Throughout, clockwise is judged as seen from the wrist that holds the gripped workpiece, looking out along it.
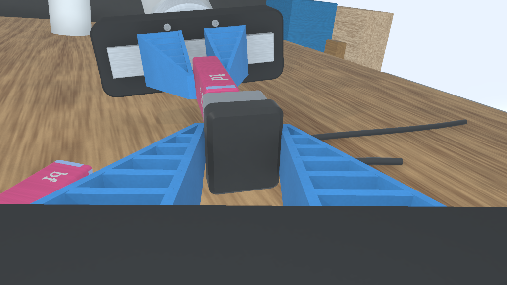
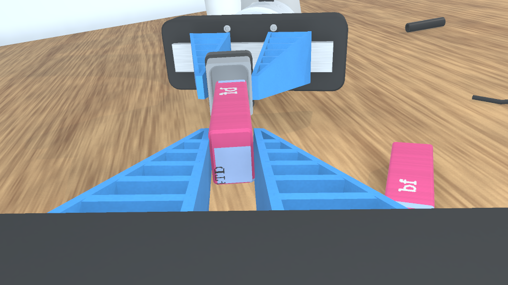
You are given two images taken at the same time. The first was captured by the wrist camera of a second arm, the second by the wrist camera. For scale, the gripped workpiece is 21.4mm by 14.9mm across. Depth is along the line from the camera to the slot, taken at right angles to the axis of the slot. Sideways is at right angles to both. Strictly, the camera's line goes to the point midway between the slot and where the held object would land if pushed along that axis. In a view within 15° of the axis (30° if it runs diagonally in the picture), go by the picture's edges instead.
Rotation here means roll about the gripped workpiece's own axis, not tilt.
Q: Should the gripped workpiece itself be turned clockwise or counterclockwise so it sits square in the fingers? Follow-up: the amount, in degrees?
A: Clockwise, 4°
